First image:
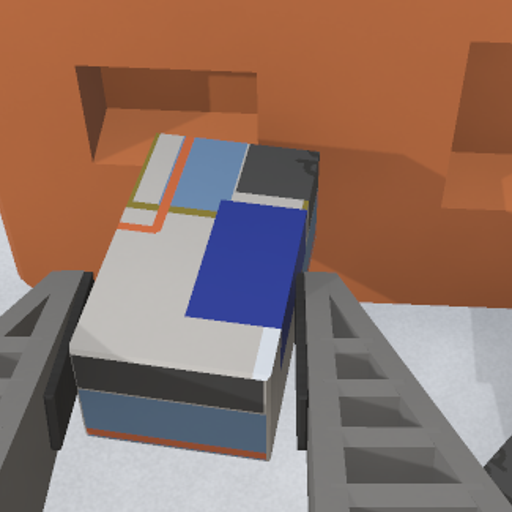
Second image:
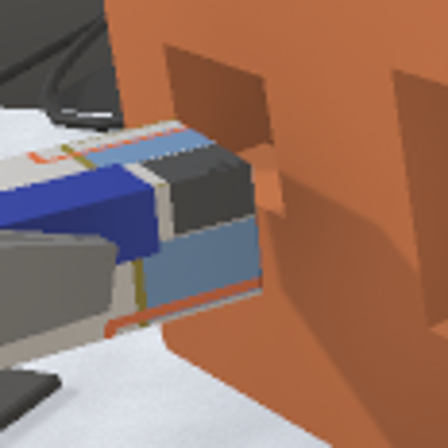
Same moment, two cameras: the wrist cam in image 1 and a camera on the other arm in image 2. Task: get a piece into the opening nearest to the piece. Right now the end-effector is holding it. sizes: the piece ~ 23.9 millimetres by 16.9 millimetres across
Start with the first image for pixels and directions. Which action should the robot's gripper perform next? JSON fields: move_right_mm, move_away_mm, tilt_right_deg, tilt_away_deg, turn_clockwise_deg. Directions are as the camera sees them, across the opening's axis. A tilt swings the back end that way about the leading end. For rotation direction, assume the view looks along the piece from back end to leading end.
{"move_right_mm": -11.5, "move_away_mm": -3.5, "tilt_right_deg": 7, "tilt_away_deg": 3, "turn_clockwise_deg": 0}

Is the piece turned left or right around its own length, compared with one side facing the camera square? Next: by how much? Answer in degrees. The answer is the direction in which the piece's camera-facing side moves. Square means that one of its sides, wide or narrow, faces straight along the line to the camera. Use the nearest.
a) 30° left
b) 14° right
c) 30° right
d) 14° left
d

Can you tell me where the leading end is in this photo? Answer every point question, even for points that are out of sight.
[239, 185]

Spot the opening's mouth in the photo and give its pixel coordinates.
[170, 120]

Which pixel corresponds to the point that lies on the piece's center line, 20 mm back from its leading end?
[210, 279]

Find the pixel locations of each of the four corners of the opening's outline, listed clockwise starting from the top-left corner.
[74, 65], [256, 72], [258, 170], [92, 163]

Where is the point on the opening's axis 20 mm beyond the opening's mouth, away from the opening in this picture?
[153, 216]

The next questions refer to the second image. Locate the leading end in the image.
[219, 202]

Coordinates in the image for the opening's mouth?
[222, 127]

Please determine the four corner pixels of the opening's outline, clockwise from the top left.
[162, 42], [263, 76], [285, 217], [184, 173]

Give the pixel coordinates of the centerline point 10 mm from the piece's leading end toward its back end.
[147, 221]

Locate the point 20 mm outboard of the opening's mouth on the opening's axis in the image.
[89, 175]

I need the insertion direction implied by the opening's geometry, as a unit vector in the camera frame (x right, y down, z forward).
[0.77, -0.23, 0.59]

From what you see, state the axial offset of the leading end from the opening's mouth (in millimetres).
7.9 mm

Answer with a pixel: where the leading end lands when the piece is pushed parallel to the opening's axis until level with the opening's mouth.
[270, 182]

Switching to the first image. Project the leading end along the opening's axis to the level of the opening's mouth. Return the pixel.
[243, 149]

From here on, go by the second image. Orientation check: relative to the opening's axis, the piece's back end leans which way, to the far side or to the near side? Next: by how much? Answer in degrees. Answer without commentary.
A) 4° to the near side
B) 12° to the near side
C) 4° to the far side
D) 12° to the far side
C

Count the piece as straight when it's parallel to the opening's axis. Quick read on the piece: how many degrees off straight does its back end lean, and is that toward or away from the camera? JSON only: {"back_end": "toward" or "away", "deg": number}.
{"back_end": "away", "deg": 4}
